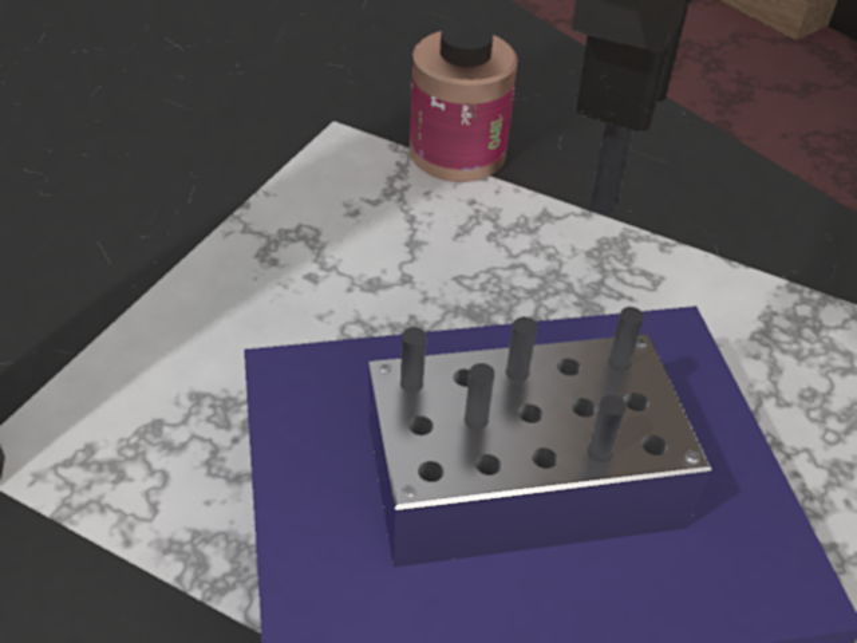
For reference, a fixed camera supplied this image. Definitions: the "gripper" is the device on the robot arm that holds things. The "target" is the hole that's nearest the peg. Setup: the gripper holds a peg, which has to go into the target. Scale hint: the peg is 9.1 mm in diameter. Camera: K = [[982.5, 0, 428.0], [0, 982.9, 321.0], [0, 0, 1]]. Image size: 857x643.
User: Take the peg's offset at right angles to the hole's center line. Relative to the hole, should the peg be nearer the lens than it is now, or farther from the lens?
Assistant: Farther
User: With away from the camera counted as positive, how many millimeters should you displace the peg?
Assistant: 4 mm
